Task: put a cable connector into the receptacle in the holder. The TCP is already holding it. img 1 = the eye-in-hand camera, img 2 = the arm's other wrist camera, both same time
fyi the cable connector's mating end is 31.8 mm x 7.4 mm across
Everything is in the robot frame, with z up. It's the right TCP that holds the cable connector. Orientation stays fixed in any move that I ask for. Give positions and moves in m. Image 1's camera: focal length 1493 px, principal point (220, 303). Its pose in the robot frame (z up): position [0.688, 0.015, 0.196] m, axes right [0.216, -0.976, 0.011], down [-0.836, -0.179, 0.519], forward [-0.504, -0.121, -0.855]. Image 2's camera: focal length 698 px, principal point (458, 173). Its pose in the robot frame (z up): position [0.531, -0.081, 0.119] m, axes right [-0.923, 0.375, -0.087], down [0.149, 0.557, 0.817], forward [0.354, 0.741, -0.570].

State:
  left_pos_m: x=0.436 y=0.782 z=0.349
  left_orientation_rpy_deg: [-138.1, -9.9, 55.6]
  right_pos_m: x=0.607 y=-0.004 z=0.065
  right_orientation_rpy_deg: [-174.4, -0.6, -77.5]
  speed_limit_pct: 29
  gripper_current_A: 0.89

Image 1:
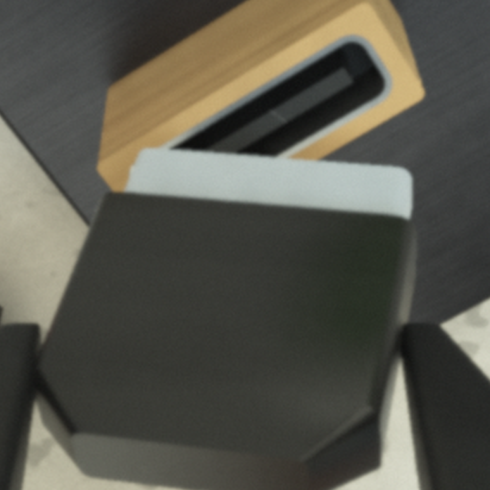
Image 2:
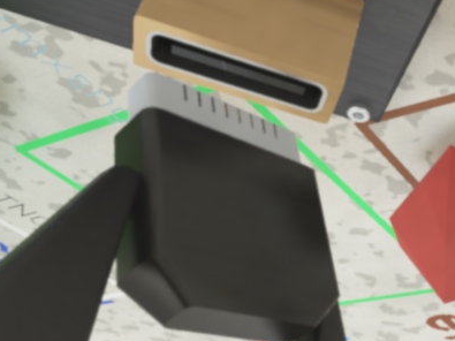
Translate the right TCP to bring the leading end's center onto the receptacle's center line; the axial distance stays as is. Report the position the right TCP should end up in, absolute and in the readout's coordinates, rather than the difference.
x=0.608 y=-0.002 z=0.065
